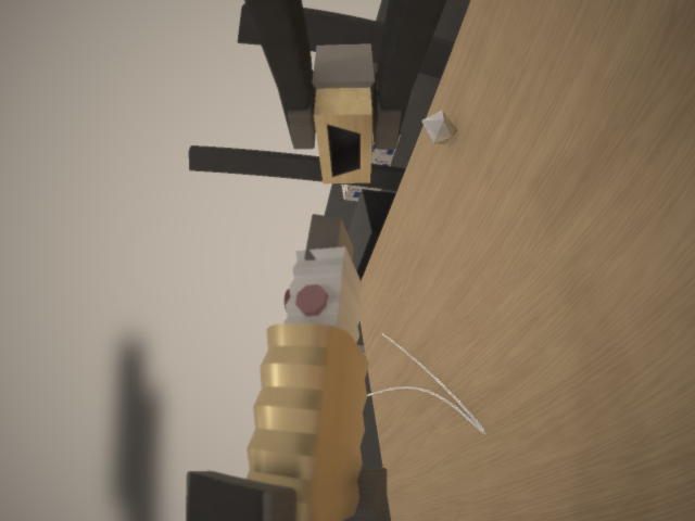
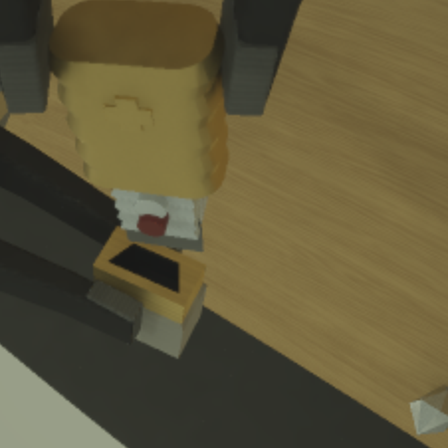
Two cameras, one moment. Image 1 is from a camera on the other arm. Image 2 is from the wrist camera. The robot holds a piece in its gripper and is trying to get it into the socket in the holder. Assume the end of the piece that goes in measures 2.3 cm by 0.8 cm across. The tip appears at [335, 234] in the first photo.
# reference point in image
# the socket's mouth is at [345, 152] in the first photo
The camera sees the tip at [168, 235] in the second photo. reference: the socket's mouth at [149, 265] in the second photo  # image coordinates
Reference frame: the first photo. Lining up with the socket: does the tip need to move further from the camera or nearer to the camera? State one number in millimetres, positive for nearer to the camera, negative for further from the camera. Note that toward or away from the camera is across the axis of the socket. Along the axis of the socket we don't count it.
7.3
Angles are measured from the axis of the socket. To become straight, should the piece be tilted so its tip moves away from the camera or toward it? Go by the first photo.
It should be tilted so its tip moves toward the camera.
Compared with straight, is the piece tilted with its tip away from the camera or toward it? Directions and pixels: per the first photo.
It's tilted with its tip away from the camera.
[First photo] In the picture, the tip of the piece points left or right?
right
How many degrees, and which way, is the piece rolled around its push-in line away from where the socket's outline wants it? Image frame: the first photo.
13° counterclockwise.
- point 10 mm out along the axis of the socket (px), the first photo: [344, 174]
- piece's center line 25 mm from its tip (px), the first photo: [327, 305]
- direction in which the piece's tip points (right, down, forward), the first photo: [0.08, -0.84, 0.54]
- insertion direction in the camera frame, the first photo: [0.00, -0.89, 0.45]
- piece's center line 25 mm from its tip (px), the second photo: [160, 188]
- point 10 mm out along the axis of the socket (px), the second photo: [150, 250]
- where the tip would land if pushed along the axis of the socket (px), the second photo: [164, 280]
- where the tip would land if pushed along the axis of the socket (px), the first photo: [337, 166]
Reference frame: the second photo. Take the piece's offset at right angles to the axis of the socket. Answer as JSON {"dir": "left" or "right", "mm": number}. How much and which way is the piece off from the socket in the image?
{"dir": "right", "mm": 5.4}
